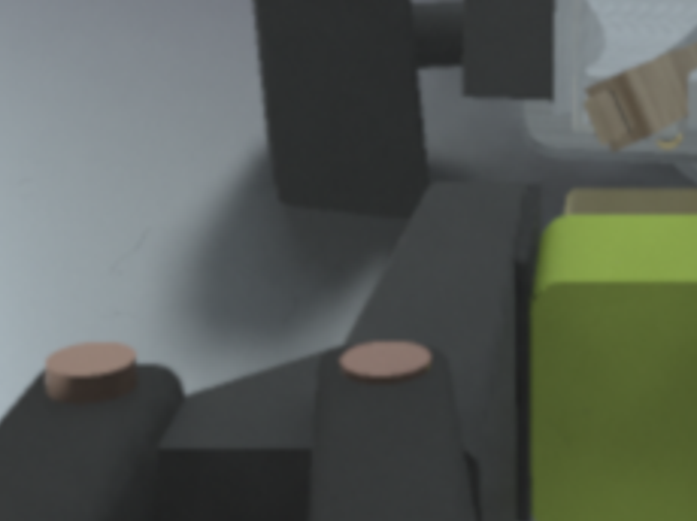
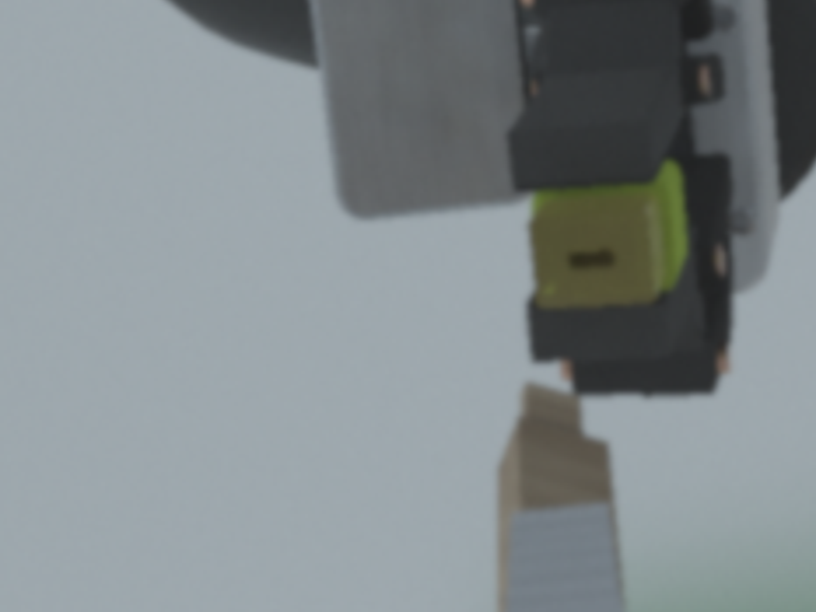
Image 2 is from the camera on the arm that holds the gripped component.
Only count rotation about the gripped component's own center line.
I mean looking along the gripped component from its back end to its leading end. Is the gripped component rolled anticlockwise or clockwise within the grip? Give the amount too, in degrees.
26° clockwise
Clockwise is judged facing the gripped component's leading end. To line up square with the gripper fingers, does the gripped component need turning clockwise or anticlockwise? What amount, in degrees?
26° clockwise
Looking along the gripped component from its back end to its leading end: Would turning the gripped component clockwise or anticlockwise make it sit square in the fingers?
Anticlockwise
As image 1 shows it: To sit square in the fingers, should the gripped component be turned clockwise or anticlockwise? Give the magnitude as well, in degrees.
26° clockwise
